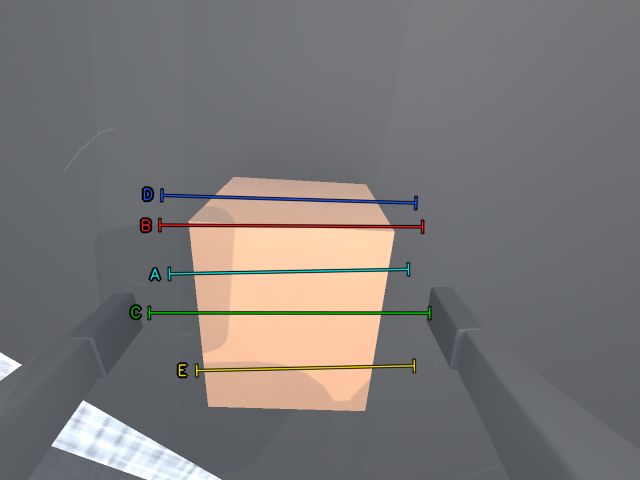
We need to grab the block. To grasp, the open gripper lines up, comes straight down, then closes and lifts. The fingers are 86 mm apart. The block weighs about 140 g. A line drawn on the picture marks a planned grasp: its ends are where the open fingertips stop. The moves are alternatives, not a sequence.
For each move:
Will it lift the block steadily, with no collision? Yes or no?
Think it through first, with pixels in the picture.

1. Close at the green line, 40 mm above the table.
Open fingertips: (149, 312) and (429, 313)
Way in: clear.
The fingers overlap it by 8 mm from their tips.
Width at the pads: 50 mm
Once gripped, the pads press on it head-on.
Weight: about 140 g
Center of mass: (294, 285), 1 mm horizontally from the middle of where it's gripped
The pads can hold that.
Answer: Yes

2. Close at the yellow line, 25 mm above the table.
Open fingertips: (196, 370) and (414, 365)
Way in: clear.
The fingers overlap it by 23 mm from their tips.
They meet a corner or a slope.
That's too steep for friction to hold.
Answer: No
